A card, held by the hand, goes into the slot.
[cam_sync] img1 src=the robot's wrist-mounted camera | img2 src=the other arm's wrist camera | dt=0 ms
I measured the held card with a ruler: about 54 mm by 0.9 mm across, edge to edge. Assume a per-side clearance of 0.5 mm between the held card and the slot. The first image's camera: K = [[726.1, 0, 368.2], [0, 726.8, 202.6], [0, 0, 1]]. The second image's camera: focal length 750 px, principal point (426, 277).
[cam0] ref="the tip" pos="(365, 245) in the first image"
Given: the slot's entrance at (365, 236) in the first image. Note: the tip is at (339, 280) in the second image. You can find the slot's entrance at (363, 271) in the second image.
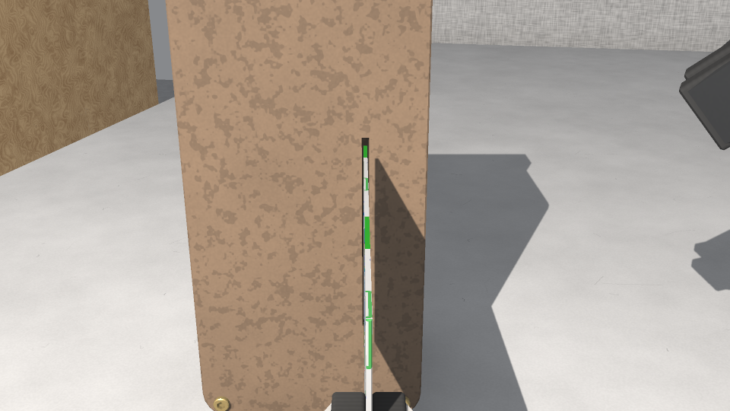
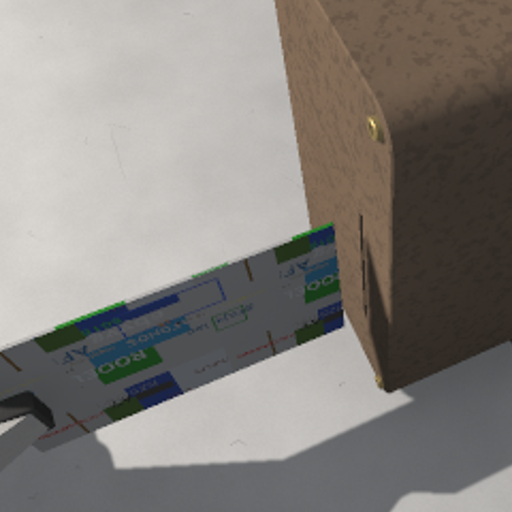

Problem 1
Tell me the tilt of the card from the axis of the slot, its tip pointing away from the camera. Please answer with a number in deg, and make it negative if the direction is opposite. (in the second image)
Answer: 0
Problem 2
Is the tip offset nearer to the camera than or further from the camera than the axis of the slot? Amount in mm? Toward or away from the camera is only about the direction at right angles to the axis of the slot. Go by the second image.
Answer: 0 mm
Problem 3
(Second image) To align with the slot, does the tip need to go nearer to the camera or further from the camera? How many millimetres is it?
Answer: 0 mm
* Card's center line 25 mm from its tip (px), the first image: (366, 289)
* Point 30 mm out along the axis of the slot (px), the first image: (365, 287)
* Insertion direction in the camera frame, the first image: [-0.01, -0.35, 0.94]
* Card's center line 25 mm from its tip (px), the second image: (247, 317)
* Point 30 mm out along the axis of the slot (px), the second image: (254, 314)
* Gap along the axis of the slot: 7 mm
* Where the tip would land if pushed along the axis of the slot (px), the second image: (363, 270)
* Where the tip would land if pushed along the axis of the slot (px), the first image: (365, 235)
